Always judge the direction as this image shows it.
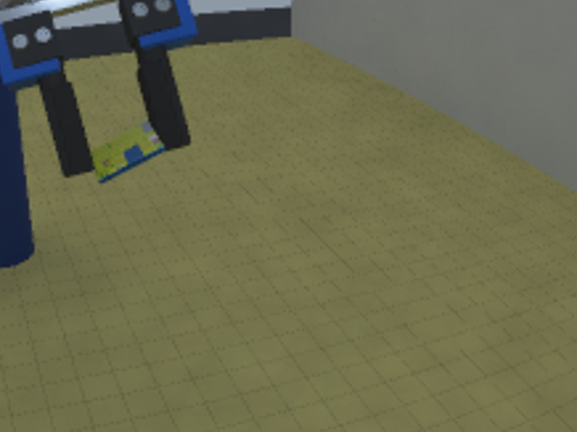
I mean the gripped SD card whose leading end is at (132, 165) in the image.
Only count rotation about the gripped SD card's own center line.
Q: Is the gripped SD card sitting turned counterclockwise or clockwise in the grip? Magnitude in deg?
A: 14° counterclockwise
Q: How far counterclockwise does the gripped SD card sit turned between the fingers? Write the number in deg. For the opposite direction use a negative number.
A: 14
